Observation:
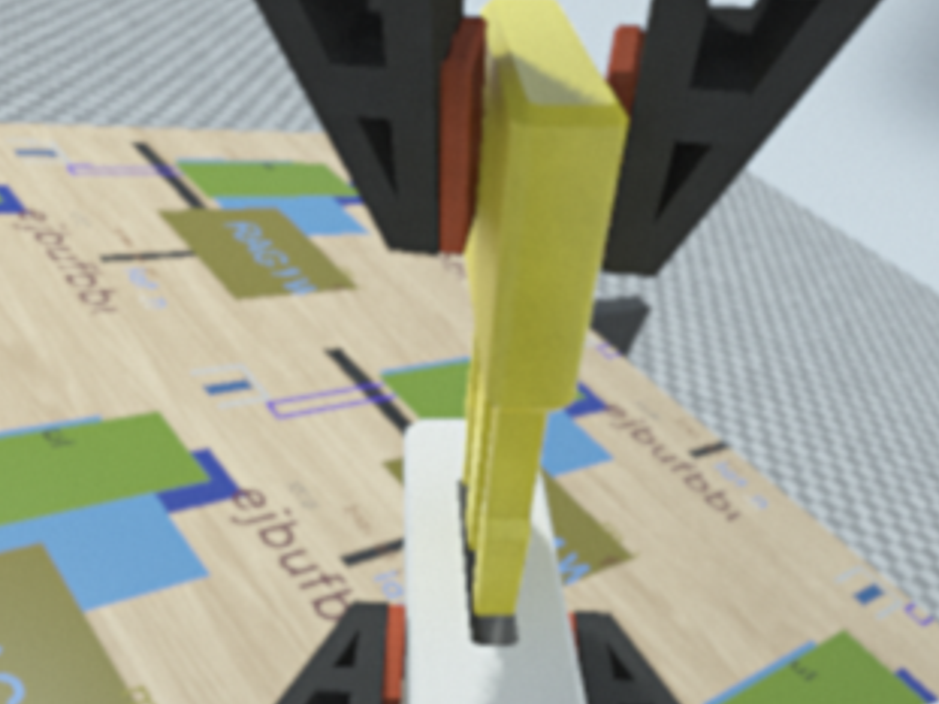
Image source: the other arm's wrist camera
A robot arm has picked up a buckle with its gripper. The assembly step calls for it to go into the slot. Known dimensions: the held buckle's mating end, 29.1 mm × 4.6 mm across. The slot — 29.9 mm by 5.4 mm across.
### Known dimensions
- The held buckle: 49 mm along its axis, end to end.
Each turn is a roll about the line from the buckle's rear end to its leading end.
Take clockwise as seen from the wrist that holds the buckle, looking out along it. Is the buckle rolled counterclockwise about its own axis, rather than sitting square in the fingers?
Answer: yes
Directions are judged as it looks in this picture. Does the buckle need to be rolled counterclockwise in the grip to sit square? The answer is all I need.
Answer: no
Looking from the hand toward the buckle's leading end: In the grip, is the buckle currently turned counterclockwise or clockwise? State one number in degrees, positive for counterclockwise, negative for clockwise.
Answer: 13
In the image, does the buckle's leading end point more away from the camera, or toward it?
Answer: away
